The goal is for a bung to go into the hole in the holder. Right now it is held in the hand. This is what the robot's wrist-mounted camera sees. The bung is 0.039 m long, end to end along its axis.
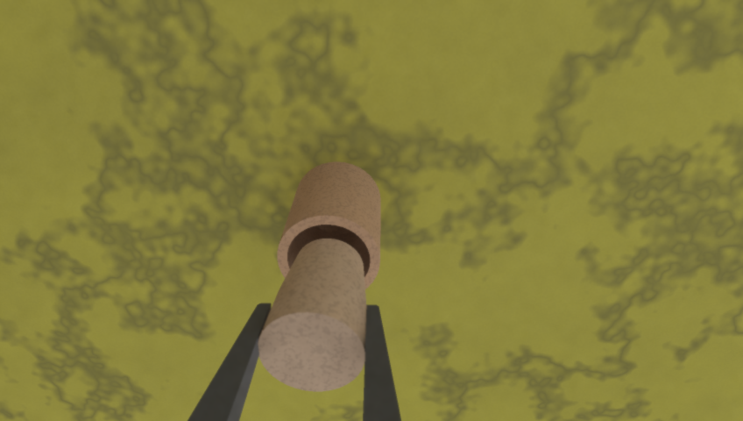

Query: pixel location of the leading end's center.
(329, 267)
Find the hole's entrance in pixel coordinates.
(328, 260)
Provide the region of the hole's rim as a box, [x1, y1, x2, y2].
[287, 224, 370, 292]
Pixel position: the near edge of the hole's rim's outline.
(334, 225)
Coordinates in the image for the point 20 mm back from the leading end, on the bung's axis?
(321, 306)
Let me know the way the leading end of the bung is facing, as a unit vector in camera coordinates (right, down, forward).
[0.05, -0.49, 0.87]
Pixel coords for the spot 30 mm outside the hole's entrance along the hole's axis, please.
(318, 320)
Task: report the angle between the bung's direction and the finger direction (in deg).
6.7
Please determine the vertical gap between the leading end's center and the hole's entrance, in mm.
2.1
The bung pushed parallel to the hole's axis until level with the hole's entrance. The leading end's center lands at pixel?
(330, 263)
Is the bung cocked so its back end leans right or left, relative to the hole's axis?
left
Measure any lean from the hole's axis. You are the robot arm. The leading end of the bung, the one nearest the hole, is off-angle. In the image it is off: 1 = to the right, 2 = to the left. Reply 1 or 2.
1
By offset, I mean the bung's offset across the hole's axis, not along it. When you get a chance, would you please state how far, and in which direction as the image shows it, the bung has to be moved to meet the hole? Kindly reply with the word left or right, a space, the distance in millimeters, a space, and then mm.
left 0.7 mm
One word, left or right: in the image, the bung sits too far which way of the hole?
right
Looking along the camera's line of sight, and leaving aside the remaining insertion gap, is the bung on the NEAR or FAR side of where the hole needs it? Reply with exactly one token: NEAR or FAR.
FAR
